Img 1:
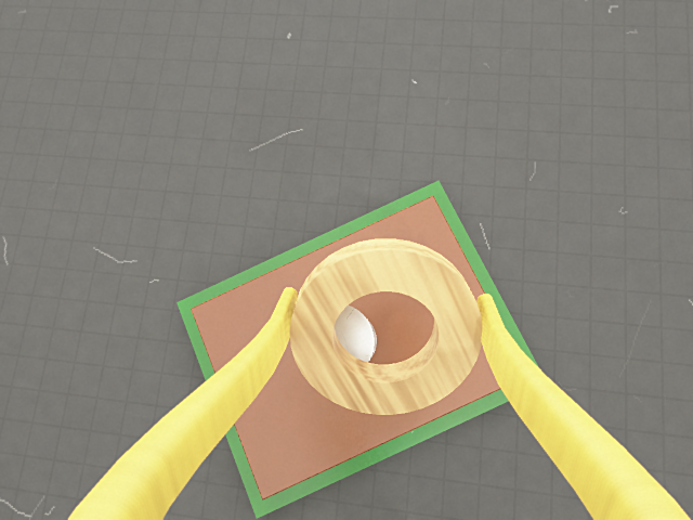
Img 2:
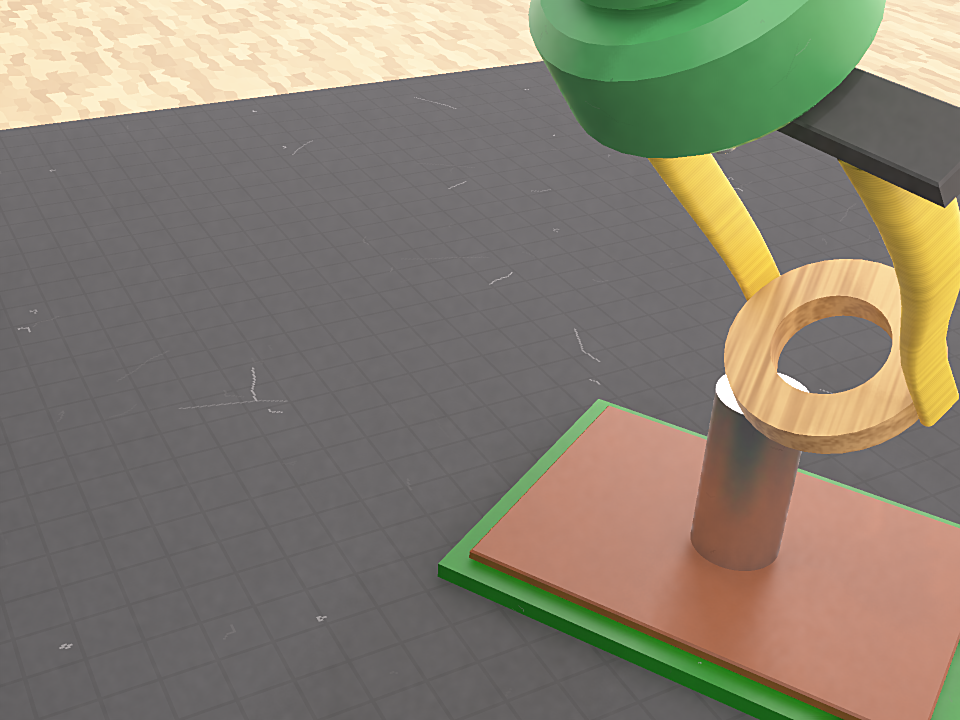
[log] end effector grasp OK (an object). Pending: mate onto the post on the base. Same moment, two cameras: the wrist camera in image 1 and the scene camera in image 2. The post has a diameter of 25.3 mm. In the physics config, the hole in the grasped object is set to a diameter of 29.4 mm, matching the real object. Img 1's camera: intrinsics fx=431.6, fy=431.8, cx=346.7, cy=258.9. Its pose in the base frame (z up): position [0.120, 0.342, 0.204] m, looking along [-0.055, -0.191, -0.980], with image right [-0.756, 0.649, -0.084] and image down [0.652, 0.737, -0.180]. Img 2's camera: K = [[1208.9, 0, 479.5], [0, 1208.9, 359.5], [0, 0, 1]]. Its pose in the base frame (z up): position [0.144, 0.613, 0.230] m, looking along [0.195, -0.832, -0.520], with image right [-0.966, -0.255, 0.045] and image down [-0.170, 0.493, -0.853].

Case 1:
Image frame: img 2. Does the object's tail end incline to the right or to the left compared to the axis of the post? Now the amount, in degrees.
17° left

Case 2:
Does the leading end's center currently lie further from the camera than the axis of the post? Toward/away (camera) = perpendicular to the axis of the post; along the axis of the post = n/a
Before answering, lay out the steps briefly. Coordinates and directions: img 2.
Leading end at x=836, y=363, post at x=763, y=394
Gap along the axis ≈ 16.4 mm
Pushed straight on, it lands at x=823, y=417
Its miss has a component of 10.3 px nearer to the camera
Scale that way ≈ 2.0 px/mm
Offset = 10.3 / 2.0 = 5.2 mm
So: No

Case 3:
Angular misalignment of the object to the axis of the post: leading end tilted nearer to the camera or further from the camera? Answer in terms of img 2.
Further
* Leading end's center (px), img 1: x=383, y=322
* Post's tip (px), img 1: x=335, y=341
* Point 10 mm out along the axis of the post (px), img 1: x=332, y=341
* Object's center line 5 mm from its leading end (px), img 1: x=384, y=332
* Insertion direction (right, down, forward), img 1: [0.08, 0.18, 0.98]
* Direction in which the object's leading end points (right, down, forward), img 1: [0.03, -0.38, 0.92]
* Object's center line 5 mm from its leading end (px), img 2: x=832, y=352
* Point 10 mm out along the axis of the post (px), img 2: x=770, y=361
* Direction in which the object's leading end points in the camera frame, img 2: [0.38, 0.55, 0.74]
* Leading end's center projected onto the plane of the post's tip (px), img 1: x=383, y=324

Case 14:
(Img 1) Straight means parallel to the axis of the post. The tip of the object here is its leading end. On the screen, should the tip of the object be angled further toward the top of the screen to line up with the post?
No

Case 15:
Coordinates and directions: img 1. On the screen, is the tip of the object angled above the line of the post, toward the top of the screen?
Yes
